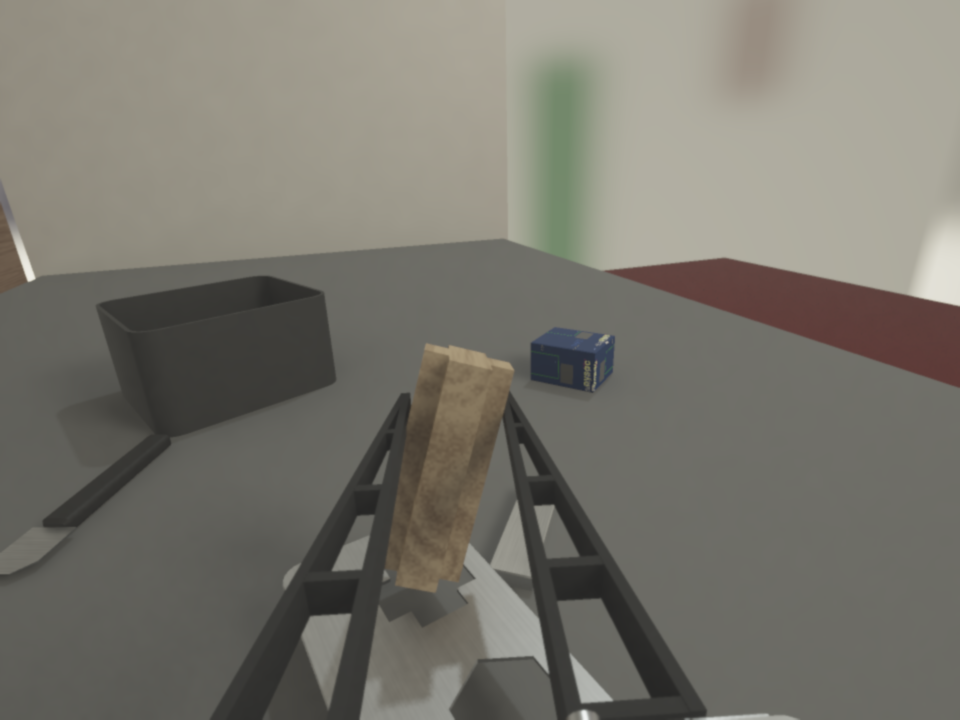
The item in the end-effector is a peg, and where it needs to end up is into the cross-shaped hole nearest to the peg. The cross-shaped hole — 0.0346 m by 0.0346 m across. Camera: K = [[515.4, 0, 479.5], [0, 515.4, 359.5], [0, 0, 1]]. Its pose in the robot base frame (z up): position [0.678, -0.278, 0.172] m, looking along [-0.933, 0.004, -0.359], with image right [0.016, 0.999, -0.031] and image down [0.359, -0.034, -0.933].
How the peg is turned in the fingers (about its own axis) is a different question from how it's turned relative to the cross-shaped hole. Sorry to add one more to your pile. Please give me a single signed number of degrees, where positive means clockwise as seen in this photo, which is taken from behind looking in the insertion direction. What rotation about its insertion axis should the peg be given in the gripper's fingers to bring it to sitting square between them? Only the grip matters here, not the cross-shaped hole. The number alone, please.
1.6

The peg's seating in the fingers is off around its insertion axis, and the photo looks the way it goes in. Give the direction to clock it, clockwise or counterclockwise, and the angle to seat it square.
clockwise, 1.6°

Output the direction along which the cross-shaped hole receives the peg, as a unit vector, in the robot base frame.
[0.00, 0.00, -1.00]

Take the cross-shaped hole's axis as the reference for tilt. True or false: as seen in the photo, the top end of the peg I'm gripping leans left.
False

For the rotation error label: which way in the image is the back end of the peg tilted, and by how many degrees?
Right, 17.4°

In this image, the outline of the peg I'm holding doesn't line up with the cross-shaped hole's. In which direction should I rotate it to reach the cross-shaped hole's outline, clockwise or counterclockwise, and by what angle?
Counterclockwise, 29.9°.

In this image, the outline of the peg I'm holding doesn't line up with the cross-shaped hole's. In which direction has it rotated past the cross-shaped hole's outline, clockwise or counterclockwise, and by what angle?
Clockwise, 29.9°.

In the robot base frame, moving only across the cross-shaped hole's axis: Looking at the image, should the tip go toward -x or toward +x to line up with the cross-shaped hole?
+x

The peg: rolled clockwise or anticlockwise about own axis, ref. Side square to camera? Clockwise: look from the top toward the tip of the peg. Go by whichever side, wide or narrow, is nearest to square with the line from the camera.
Anticlockwise

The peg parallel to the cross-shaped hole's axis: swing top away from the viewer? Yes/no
No

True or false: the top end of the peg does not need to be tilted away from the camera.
True

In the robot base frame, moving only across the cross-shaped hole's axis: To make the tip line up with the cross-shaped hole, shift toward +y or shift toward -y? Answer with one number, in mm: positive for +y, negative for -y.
1.6

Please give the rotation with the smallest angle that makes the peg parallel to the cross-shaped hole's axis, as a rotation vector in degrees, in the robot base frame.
[16, 11, 0]

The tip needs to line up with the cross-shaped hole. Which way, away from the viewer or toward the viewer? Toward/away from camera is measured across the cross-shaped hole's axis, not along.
Toward

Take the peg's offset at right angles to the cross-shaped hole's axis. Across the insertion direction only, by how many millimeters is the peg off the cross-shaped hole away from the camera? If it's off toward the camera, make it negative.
+2.1 mm
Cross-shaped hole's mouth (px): (423,583)
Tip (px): (417,563)
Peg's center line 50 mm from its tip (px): (449,435)
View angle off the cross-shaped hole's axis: 46.1 degrees
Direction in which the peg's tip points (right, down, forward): [-0.24, 0.96, 0.16]
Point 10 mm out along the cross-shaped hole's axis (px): (421,561)
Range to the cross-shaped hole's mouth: 20.7 cm
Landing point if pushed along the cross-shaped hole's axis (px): (419,579)
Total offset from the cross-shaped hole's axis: 2.4 mm
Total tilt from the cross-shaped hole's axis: 19.4 degrees
